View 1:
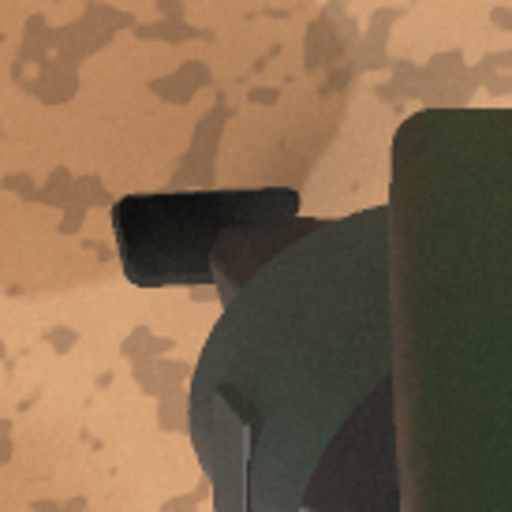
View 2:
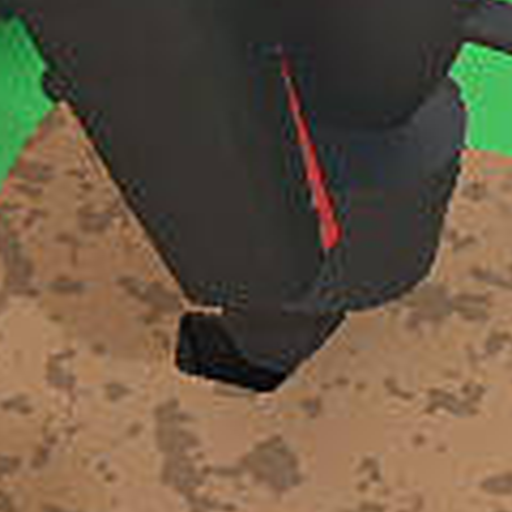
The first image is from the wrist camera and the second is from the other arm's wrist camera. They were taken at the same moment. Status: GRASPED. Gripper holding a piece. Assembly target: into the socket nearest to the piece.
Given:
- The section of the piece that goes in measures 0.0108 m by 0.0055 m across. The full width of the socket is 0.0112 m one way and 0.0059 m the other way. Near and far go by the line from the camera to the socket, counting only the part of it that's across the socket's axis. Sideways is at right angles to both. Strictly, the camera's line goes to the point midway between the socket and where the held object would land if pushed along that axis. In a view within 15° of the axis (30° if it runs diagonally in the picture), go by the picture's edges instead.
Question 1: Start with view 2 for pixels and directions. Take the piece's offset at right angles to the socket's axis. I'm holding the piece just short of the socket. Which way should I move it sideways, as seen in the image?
Left.

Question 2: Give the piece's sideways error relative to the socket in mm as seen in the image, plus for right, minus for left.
+2.8 mm

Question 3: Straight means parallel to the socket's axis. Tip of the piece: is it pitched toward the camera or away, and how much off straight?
Toward, 3°

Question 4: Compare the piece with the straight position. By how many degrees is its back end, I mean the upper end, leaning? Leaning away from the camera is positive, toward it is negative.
+3°

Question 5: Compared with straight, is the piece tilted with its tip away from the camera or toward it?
It's tilted with its tip toward the camera.

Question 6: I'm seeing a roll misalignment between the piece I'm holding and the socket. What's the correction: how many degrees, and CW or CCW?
4° CW

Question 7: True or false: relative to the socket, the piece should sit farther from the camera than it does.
True

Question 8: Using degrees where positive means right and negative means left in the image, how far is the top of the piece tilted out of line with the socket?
11°

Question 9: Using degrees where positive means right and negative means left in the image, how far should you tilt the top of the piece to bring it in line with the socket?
-11°

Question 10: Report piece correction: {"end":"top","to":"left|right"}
{"end":"top","to":"left"}
